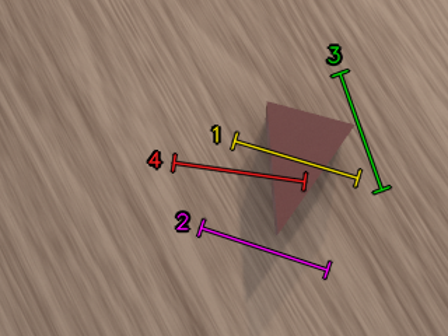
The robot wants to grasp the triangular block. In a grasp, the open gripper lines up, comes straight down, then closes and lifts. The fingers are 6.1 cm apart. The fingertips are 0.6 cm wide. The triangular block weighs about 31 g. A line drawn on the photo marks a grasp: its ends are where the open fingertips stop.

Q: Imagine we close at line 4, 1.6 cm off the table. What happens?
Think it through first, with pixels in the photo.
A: Open fingertips: (174, 162) and (304, 181)
Way in: a finger hits the triangular block at (308, 170).
Answer: A finger hits the triangular block on the way in.
